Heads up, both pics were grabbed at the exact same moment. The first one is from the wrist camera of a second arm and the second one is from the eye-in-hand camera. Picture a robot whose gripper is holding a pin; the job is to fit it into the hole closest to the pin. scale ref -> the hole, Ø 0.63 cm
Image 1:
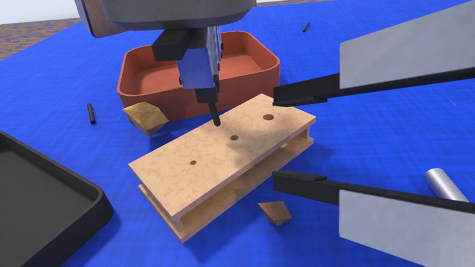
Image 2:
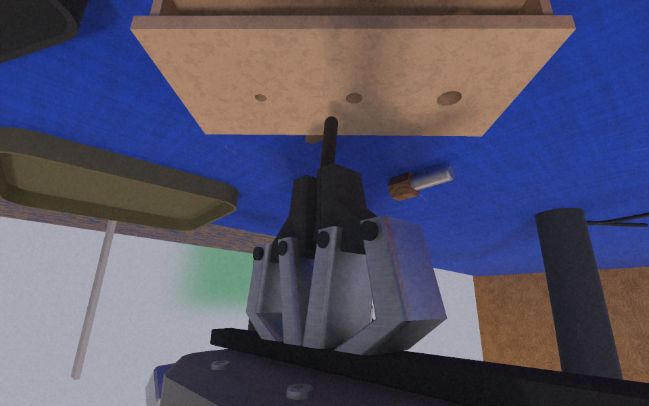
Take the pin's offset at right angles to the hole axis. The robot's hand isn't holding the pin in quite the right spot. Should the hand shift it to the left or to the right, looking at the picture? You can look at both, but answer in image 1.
It should shift it to the right.
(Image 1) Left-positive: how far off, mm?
10 mm
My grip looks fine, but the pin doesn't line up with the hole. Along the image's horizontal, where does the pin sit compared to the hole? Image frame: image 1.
To the left of it.
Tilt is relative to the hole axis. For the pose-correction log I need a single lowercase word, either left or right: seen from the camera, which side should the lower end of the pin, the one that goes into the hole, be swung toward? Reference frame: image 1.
left
